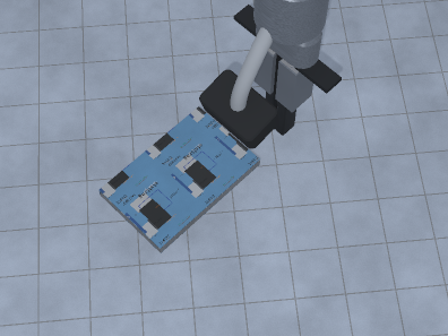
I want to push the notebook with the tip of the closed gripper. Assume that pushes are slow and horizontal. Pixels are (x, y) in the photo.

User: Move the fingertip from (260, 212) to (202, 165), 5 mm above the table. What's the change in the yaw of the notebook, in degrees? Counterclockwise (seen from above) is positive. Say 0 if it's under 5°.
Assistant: 23
